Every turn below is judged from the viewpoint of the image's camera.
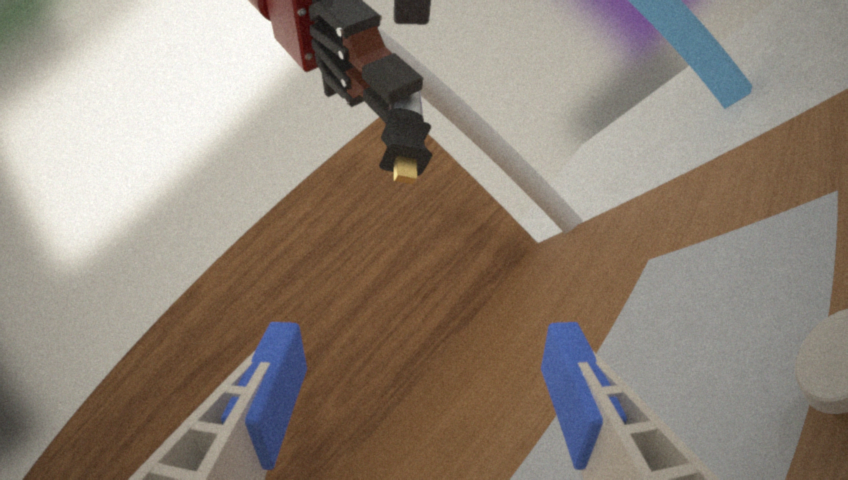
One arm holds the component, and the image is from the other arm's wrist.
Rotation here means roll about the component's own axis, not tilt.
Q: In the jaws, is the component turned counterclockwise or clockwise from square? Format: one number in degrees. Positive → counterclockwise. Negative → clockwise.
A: -16
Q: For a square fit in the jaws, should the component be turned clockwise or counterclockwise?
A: counterclockwise
